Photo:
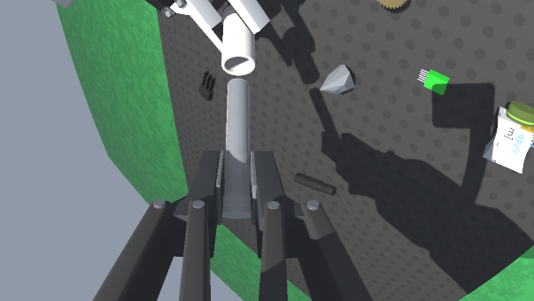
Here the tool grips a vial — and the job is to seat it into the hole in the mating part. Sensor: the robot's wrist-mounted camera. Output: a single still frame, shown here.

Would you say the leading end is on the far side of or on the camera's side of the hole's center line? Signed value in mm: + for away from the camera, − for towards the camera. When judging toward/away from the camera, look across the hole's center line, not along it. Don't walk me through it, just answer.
5.3
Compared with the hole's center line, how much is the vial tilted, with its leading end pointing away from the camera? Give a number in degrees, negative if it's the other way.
0
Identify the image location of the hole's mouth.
[238, 65]
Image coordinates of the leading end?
[238, 83]
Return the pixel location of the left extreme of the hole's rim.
[225, 65]
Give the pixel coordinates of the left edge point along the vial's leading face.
[228, 83]
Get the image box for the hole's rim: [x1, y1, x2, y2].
[225, 57, 251, 73]
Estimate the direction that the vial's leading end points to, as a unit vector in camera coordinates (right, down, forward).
[0.02, -0.86, 0.52]
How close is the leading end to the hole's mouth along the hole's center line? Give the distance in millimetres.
9.7 mm
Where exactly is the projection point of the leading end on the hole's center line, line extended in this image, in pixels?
[238, 78]
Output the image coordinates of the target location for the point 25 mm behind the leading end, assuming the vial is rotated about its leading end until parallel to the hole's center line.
[238, 119]
